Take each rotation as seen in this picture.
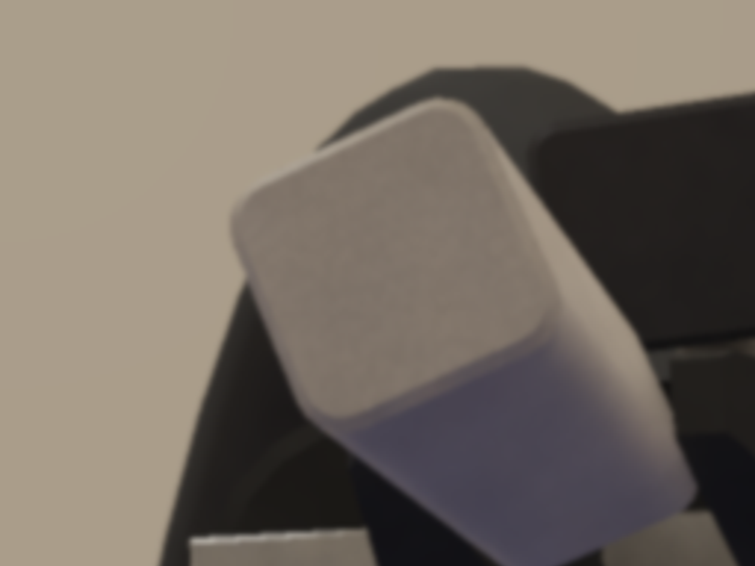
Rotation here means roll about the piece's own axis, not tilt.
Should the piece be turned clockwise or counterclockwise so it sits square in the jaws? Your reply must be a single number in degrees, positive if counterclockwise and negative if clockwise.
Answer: -21

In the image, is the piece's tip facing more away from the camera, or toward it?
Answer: Toward

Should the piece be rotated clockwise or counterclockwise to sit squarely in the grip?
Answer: Clockwise
